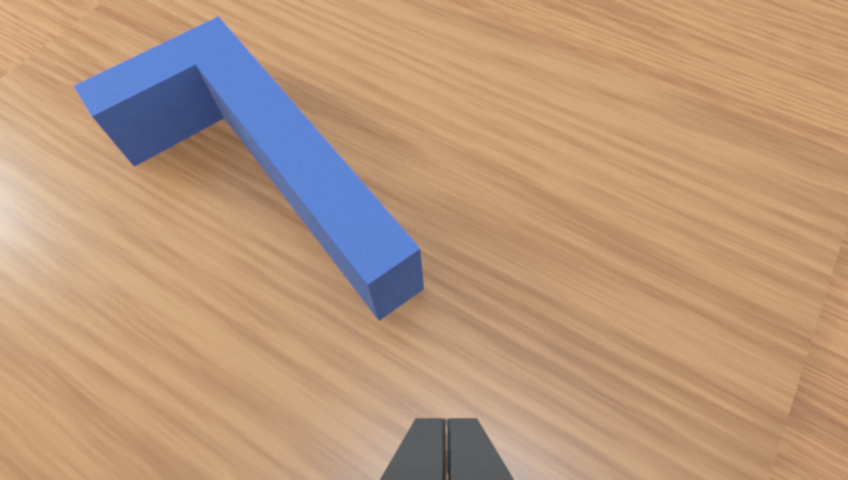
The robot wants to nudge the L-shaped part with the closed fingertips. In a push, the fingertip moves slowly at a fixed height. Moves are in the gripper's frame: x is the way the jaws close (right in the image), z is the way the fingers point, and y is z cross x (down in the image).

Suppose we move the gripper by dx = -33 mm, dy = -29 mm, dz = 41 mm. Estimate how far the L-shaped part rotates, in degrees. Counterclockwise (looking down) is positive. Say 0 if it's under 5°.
0

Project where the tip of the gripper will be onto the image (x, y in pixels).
[340, 264]

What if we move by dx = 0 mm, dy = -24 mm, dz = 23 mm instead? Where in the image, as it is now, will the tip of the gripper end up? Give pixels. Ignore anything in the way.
[445, 310]

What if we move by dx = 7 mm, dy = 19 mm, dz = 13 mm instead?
[470, 449]
